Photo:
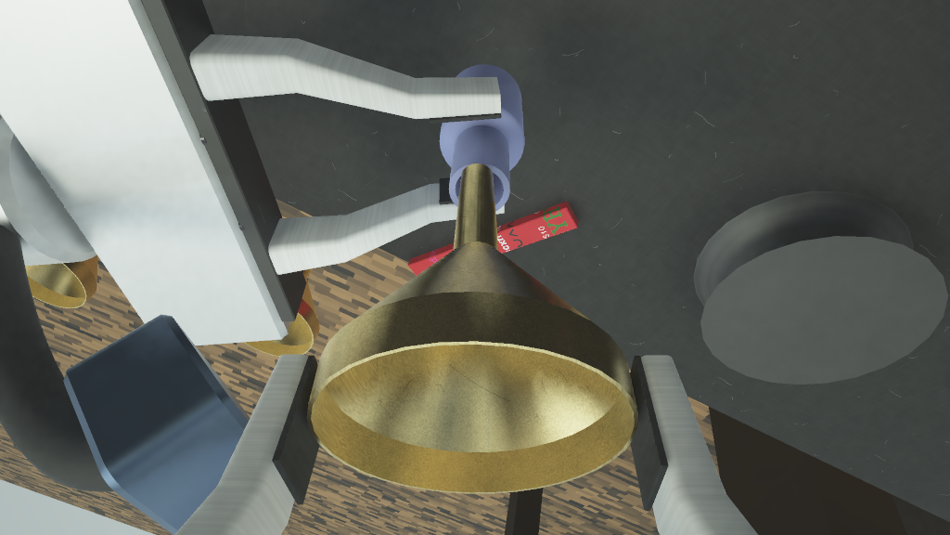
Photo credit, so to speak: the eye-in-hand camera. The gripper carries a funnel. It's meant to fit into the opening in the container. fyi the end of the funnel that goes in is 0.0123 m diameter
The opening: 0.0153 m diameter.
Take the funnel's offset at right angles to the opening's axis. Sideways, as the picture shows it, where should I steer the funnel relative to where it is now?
Further right

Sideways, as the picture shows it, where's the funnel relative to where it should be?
Too far left

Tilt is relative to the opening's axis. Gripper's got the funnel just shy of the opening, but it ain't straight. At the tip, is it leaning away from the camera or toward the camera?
Toward

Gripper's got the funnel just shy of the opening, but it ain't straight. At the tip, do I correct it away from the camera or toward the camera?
Away

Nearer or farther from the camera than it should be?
nearer

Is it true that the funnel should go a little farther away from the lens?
Yes

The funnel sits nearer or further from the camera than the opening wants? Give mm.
Nearer, 6 mm.

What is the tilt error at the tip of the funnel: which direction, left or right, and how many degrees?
Left, 2°

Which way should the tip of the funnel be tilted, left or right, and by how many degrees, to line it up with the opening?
Right, 2 degrees
